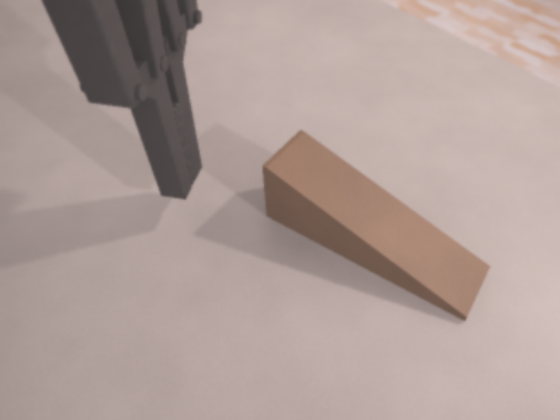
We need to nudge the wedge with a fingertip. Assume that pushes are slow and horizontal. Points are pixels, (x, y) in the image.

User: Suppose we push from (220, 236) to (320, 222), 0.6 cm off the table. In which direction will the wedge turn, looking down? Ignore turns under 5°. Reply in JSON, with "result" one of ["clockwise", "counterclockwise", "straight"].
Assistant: {"result": "clockwise"}
